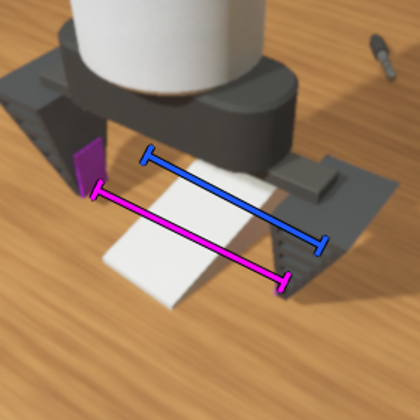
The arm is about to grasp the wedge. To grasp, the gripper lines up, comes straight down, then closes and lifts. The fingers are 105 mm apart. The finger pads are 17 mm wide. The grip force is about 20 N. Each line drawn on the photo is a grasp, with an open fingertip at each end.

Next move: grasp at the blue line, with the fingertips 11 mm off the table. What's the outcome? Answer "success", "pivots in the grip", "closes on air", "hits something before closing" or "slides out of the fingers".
success
